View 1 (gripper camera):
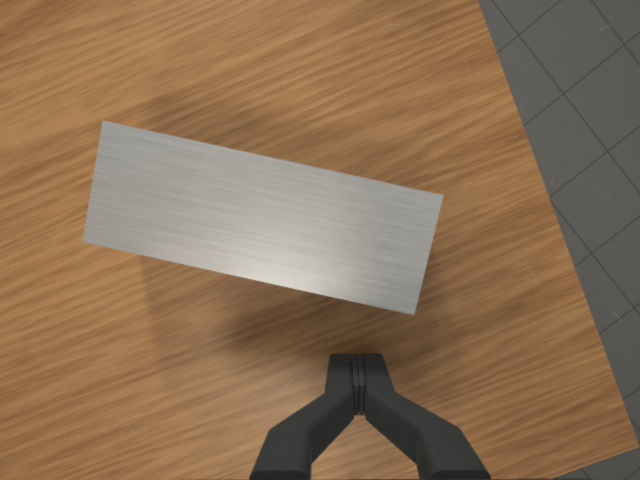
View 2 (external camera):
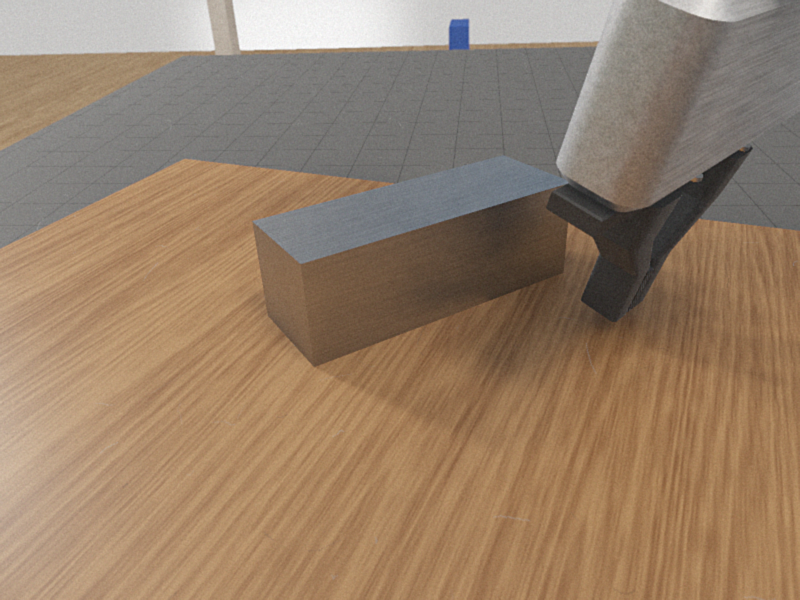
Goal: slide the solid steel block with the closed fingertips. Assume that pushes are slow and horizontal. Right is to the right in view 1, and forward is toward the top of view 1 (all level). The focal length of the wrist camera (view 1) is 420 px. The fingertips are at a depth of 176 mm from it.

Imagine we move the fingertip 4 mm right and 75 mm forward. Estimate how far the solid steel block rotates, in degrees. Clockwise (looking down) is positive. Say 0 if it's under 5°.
-37

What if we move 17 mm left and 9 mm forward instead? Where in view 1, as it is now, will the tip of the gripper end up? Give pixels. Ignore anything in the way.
(314, 347)

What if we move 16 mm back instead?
(355, 405)
